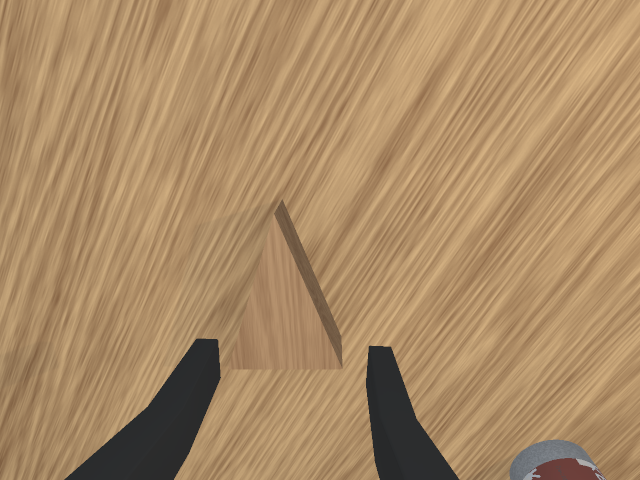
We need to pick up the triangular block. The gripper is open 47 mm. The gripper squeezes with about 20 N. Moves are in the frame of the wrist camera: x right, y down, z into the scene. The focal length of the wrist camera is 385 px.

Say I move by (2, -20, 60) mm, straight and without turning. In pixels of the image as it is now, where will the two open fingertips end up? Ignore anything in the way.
(256, 277) and (356, 280)

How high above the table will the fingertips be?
47 mm

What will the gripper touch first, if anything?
Nothing

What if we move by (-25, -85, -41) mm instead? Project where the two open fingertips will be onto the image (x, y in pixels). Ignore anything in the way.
(51, 16) and (272, 21)

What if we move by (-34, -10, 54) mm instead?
(175, 300) and (277, 304)
